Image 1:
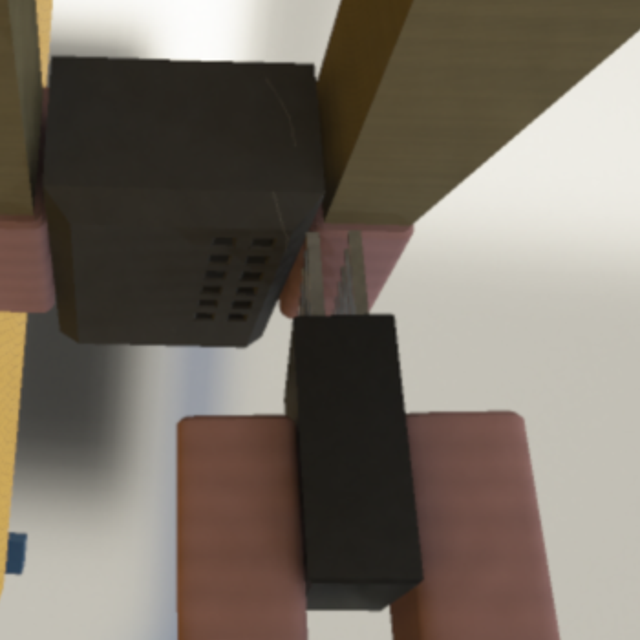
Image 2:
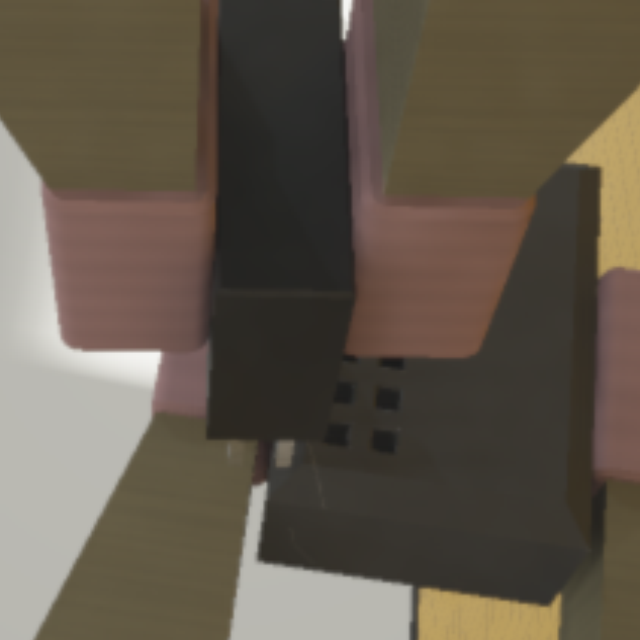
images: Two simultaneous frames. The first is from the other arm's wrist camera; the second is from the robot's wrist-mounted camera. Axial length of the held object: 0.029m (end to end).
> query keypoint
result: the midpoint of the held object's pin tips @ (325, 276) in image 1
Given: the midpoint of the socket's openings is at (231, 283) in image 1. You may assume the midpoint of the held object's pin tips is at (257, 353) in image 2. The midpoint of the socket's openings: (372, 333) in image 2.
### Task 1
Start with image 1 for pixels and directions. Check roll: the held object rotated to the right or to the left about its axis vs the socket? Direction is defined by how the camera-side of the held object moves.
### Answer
Left
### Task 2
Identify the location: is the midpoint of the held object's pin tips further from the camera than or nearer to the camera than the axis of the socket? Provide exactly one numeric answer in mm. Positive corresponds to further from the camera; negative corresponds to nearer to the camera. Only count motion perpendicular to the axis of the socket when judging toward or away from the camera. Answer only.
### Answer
-2
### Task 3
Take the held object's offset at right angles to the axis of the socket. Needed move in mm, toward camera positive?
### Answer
-2 mm
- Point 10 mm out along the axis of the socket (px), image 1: (234, 381)
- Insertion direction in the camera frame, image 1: [0.02, -0.91, 0.42]
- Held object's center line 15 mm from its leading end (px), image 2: (269, 252)
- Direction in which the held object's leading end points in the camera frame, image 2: [-0.02, 0.49, 0.87]
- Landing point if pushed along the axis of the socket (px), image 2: (257, 356)
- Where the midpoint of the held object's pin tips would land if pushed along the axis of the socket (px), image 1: (325, 271)
